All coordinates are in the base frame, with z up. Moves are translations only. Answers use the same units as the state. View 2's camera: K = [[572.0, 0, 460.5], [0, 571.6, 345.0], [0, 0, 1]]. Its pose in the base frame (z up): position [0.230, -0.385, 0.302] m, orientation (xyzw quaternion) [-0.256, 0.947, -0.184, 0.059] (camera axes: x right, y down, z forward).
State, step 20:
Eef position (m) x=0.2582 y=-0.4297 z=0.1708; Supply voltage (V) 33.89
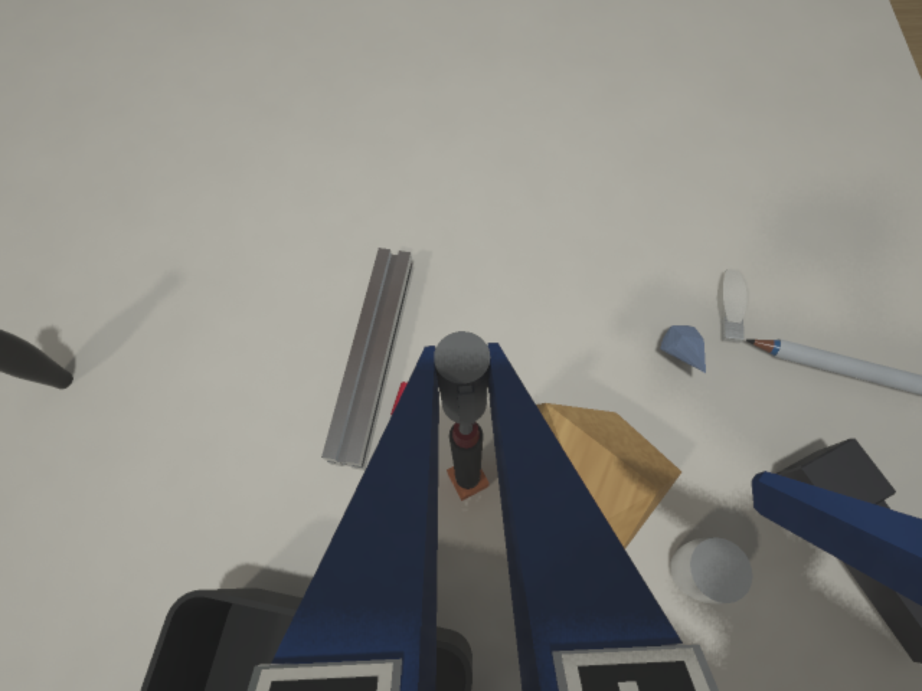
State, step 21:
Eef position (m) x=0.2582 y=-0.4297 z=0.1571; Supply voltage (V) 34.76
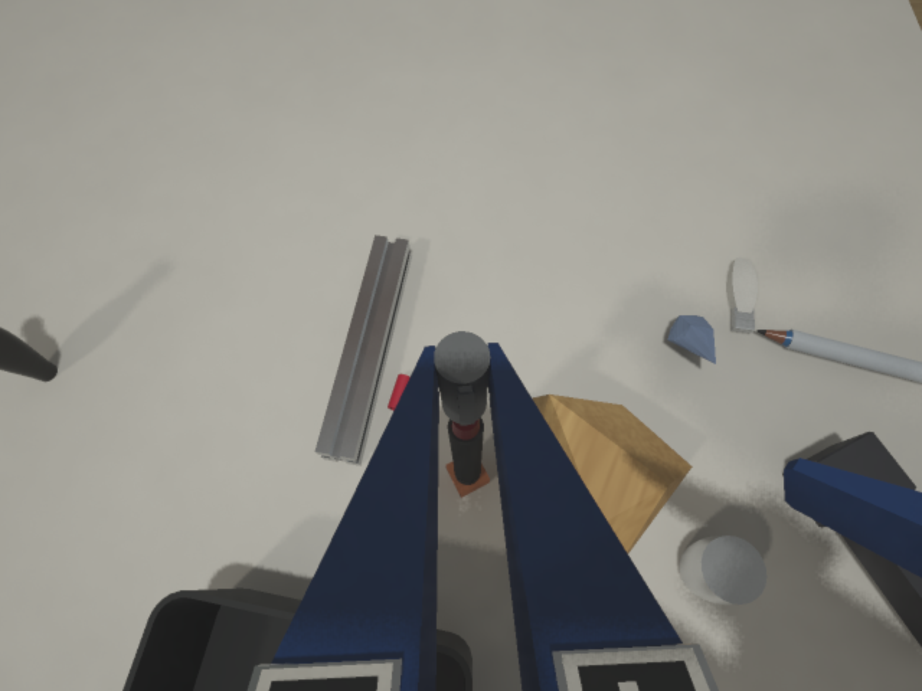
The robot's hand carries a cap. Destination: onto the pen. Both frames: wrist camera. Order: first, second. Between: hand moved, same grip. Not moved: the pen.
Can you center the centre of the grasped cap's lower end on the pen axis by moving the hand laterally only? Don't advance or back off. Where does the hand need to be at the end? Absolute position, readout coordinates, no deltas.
x=0.2581 y=-0.4298 z=0.1571
